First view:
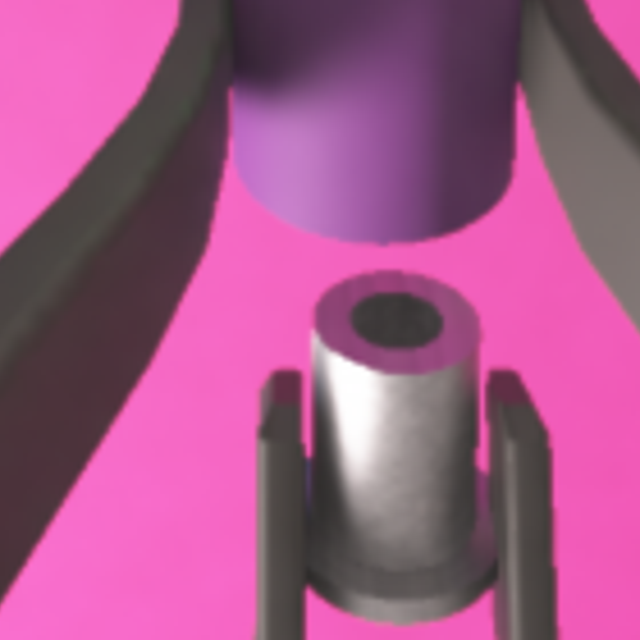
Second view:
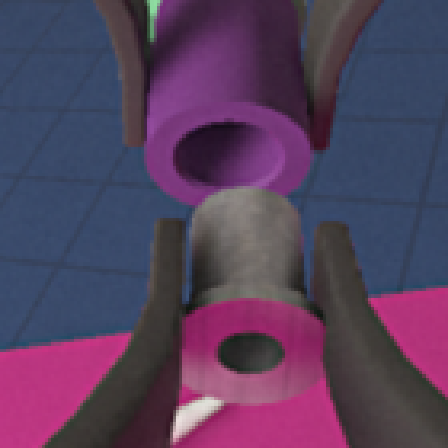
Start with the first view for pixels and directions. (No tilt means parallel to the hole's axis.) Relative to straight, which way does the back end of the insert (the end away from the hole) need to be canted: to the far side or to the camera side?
Far side
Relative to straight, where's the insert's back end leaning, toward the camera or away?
It's leaning toward the camera.
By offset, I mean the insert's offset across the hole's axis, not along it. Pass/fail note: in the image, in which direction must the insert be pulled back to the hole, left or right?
Left
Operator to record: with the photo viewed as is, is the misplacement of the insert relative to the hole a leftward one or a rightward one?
Rightward
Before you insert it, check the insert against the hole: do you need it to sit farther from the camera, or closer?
Farther
